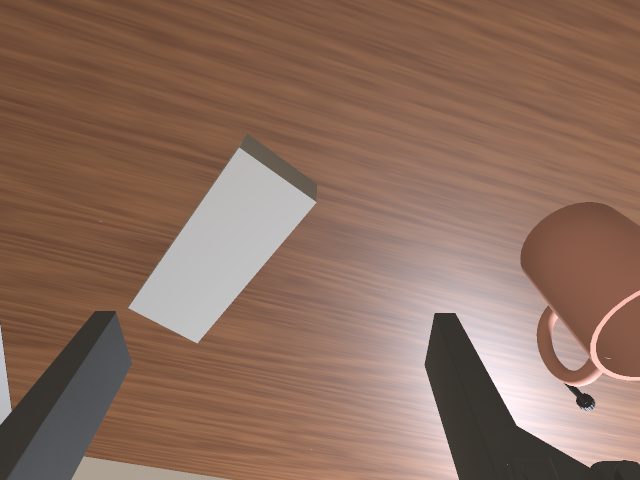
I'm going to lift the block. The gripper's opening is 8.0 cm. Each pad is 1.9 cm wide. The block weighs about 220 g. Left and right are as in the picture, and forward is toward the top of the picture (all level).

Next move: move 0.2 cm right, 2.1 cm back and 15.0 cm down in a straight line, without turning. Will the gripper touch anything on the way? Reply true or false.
true
